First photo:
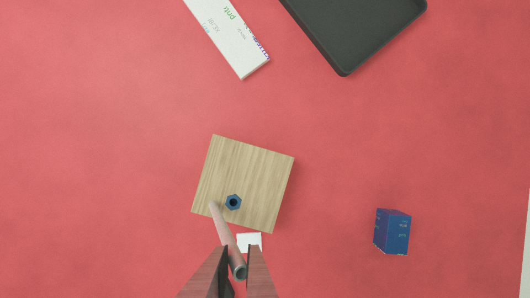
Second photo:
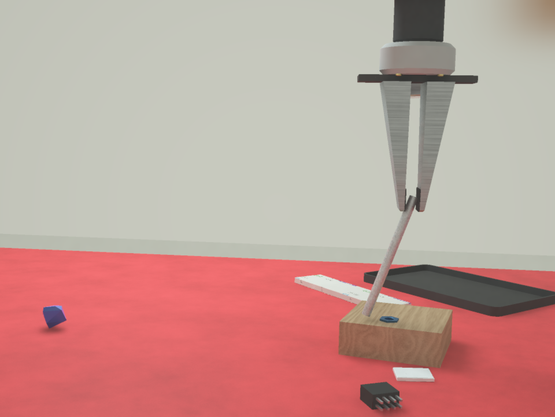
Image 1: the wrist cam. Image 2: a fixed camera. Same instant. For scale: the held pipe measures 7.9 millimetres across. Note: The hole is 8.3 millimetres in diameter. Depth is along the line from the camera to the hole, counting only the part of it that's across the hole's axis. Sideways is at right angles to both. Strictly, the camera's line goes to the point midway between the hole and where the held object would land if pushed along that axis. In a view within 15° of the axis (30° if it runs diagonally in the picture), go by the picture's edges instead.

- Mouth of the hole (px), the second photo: (389, 318)
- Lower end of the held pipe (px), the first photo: (212, 204)
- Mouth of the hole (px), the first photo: (233, 202)
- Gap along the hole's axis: 3 mm
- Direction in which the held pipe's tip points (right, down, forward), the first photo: [-0.38, -0.01, 0.93]
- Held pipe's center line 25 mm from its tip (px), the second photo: (376, 289)
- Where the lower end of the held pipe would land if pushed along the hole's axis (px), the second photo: (365, 317)
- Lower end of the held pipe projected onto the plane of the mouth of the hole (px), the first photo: (213, 203)
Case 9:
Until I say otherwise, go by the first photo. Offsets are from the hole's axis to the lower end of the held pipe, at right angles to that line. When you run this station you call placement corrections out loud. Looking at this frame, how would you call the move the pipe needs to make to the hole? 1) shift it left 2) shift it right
2
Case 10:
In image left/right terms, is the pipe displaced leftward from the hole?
Yes
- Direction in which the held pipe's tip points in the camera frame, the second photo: [-0.36, 0.93, 0.11]
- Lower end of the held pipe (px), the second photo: (365, 314)
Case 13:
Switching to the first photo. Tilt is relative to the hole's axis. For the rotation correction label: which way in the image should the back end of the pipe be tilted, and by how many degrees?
Left, 17°
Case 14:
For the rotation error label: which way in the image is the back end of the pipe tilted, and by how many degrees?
Right, 17°
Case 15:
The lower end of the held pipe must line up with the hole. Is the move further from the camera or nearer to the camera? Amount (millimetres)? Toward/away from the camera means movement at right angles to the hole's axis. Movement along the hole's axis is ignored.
11 mm nearer
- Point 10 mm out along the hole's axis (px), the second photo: (389, 307)
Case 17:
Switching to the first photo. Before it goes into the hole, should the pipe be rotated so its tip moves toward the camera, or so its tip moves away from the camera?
It should be rotated so its tip moves toward the camera.
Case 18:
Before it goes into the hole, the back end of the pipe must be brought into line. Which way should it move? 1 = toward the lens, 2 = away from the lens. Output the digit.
2
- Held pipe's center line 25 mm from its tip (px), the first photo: (215, 211)
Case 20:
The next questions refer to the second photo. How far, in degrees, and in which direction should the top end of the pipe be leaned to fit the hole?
20° to the left
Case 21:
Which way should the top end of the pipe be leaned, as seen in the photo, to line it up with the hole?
Left
